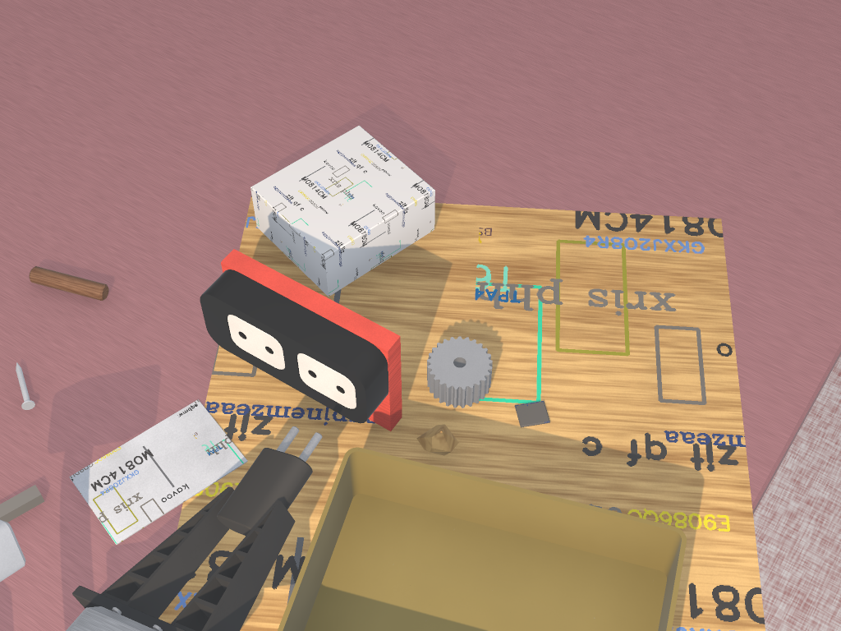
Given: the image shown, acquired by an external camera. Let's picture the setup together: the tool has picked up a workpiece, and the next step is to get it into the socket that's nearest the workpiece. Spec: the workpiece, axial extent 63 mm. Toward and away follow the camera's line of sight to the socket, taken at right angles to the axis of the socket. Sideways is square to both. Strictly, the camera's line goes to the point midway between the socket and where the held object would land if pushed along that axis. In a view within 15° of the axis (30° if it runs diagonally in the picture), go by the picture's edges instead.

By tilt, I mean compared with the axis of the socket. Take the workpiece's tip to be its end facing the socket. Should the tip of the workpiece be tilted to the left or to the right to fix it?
The tip should be tilted to the right.
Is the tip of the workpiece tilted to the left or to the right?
The tip is tilted to the left.
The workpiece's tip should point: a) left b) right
b
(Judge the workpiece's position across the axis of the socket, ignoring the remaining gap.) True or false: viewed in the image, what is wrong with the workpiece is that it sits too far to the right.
True
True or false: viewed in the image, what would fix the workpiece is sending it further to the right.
False
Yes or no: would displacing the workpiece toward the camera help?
No
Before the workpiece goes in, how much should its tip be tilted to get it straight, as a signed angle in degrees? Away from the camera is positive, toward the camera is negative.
+7°
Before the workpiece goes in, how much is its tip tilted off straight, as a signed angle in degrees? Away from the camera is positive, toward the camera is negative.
-7°
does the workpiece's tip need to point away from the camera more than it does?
yes
